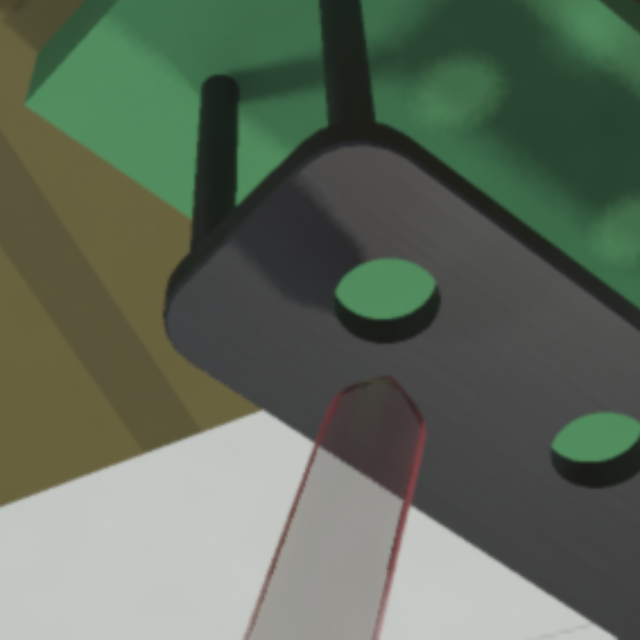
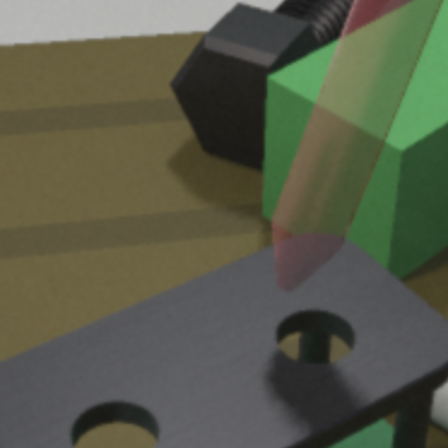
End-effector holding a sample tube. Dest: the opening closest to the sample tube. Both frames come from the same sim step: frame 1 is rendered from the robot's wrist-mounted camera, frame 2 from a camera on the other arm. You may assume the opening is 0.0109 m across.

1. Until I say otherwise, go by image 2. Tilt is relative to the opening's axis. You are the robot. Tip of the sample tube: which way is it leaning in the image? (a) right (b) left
b
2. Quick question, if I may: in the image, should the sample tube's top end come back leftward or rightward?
It should come back 16° leftward.
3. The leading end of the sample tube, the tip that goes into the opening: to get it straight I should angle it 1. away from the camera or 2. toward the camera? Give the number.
1
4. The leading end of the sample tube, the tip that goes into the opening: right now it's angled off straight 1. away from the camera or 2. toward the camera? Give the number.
2
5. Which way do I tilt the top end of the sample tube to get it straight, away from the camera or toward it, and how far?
Toward the camera, 10 degrees
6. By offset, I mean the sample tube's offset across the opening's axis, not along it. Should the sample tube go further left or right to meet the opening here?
right
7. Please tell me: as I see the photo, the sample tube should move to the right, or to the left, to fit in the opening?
To the right
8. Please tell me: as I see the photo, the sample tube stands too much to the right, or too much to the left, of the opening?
Too much to the left
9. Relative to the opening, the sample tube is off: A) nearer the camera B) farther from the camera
B
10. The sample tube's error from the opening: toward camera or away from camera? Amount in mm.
Away from camera, 1.1 mm.
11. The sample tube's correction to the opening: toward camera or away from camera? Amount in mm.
Toward camera, 1.1 mm.
